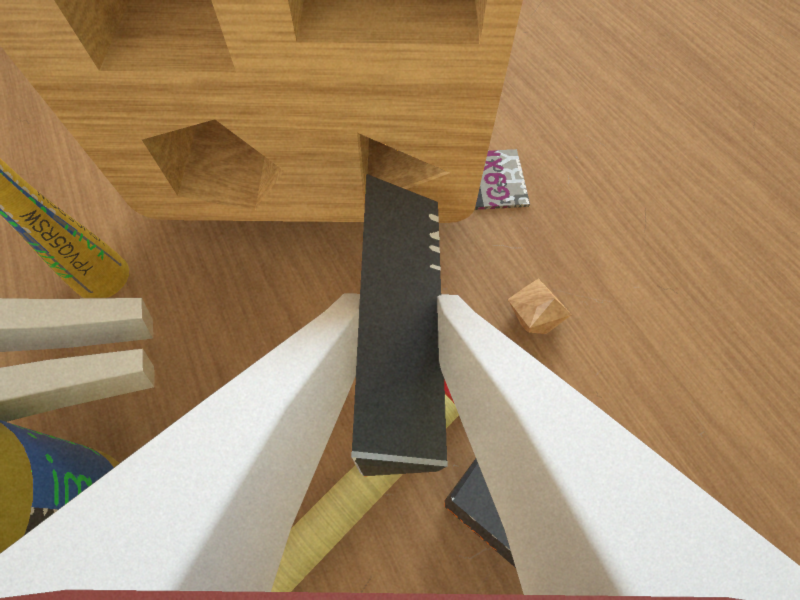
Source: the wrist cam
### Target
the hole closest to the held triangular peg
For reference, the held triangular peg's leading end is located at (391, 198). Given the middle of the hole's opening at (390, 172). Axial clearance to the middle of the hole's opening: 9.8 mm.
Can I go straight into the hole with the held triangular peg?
Yes. It's lined up and straight, so slide it straight in.
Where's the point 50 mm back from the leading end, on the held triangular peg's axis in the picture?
(388, 344)
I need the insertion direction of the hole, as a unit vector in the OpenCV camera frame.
[0.01, -0.89, 0.45]
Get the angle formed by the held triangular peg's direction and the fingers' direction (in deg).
50.9°
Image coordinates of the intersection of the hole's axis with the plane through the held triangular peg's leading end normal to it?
(390, 196)
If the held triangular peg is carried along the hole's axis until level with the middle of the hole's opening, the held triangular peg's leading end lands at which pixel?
(392, 174)
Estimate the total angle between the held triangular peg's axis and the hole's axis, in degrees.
0.2°
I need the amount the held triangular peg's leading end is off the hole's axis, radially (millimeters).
1.3 mm
